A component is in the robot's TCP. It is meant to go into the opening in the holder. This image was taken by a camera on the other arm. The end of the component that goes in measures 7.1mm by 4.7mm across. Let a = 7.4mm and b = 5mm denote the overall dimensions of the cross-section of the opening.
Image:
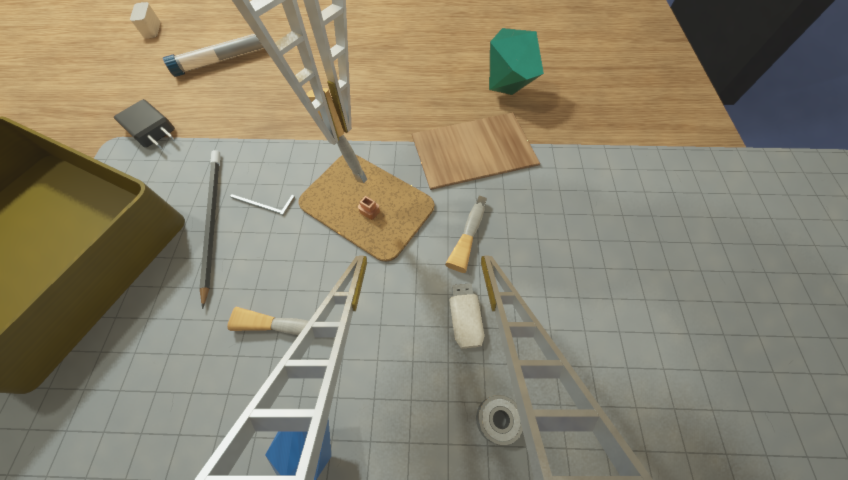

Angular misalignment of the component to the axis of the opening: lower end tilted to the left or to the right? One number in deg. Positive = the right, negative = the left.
11

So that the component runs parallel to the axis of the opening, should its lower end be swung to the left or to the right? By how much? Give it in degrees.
Left, 11 degrees

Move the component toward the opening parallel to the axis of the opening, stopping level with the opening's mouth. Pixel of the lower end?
x=367, y=199

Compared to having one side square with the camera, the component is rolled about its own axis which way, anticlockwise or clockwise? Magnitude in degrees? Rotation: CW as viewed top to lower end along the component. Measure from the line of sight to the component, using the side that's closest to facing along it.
Hard to tell from this view: somewhere between 8 degrees anticlockwise and 38 degrees anticlockwise. A closer look or another angle would help.

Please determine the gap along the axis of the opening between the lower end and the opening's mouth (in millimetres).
23.7 mm

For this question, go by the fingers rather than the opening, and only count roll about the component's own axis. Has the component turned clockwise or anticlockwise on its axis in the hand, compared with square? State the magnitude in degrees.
Hard to tell from this view: somewhere between 3 degrees clockwise and 27 degrees anticlockwise. A closer look or another angle would help.

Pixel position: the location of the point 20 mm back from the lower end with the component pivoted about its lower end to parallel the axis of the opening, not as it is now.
x=357, y=162

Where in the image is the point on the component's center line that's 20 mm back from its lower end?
x=350, y=157

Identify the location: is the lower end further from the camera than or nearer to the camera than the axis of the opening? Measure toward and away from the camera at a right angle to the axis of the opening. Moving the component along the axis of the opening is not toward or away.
Further

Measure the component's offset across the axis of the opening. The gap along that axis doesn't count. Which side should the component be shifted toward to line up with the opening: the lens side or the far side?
the lens side

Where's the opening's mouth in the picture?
x=367, y=201

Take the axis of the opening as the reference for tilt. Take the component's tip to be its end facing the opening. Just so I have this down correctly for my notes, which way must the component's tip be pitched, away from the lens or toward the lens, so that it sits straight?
Away

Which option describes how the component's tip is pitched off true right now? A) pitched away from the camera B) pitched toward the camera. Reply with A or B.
B

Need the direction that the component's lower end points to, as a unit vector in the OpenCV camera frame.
[0.28, 0.66, 0.70]

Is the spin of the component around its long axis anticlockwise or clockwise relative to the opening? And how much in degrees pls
Hard to tell from this view: probably between 6 degrees clockwise and 24 degrees anticlockwise. A closer look or another angle would help.

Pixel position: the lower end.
x=362, y=180
